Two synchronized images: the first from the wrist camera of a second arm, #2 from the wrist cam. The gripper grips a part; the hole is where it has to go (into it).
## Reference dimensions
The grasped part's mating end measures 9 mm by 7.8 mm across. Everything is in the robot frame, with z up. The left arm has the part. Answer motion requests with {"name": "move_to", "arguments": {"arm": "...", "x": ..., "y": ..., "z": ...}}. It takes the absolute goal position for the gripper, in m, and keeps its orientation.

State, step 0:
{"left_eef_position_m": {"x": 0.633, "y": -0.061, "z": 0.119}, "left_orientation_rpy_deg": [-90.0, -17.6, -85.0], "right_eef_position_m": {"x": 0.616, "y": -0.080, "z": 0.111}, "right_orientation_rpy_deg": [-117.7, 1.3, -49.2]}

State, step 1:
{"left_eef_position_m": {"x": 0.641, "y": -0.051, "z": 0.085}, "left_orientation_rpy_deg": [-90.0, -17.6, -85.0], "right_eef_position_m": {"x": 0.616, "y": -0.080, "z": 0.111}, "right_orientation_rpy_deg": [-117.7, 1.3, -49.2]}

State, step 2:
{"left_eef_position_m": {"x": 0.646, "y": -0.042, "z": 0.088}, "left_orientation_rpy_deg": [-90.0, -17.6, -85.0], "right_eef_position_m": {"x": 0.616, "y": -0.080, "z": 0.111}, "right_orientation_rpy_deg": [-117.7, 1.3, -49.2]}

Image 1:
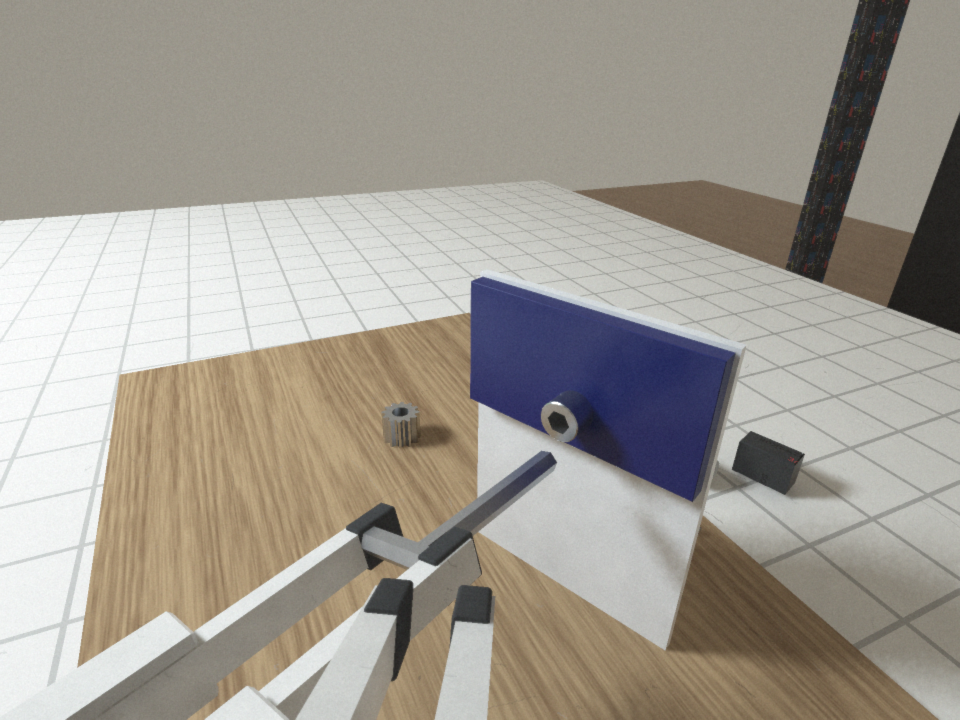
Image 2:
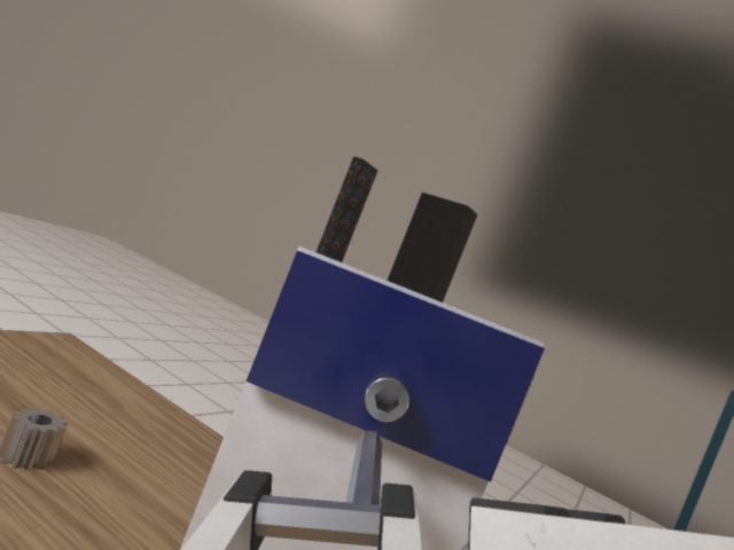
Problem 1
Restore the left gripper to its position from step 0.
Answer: {"name": "move_to", "arguments": {"arm": "left", "x": 0.633, "y": -0.061, "z": 0.119}}
